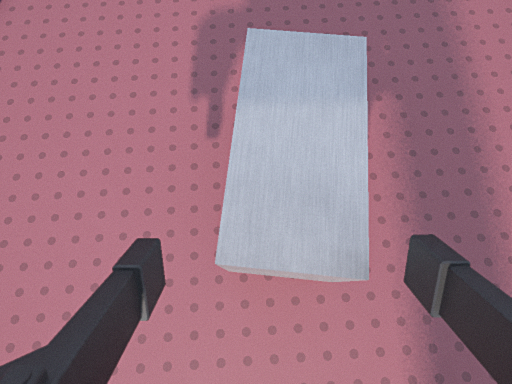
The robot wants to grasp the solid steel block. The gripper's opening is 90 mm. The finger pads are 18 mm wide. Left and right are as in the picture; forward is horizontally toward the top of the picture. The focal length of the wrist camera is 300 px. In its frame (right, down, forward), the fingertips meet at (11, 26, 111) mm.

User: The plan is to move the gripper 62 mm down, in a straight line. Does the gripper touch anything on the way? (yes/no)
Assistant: no

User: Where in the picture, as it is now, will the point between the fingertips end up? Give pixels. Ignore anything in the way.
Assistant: (275, 269)
